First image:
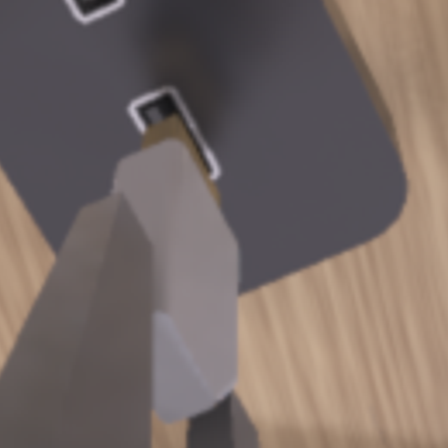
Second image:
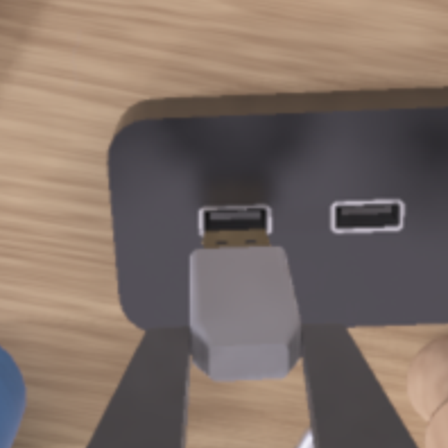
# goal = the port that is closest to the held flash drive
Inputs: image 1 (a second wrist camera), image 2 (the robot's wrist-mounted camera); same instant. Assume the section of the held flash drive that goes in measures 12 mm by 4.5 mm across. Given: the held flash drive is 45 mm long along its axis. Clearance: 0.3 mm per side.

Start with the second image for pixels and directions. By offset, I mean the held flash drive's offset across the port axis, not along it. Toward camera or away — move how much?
1.2 mm toward the camera.
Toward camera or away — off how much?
1.2 mm away from the camera.
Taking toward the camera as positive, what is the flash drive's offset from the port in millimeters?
-1.2 mm
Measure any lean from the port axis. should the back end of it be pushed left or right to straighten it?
left
